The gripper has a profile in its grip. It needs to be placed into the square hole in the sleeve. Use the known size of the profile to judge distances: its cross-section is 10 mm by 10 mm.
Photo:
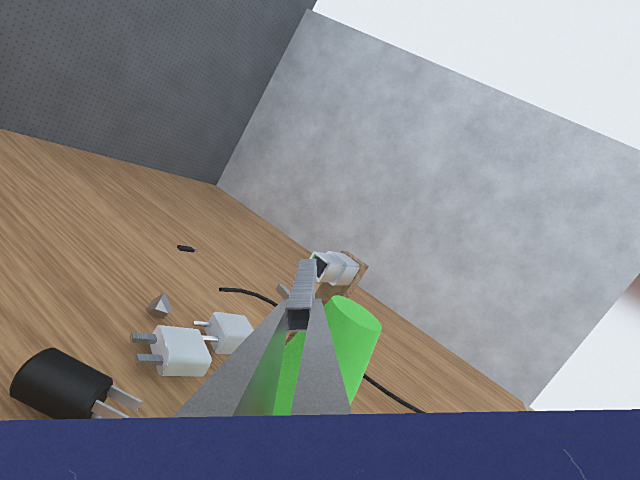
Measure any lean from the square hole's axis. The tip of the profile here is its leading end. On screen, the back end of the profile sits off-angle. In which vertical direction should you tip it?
Up
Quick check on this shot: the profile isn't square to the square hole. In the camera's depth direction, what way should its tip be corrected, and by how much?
Toward the camera, 30°
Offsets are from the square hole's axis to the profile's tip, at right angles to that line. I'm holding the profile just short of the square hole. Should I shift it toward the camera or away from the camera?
I should shift it away from the camera.
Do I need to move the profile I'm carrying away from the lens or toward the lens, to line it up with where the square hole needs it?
I need to move it away from the lens.
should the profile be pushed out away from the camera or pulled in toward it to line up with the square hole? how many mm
pushed out away from the camera, 2.5 mm
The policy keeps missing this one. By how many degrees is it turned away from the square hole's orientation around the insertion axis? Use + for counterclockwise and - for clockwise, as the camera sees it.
33°
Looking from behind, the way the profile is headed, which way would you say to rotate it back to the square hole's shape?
Clockwise.
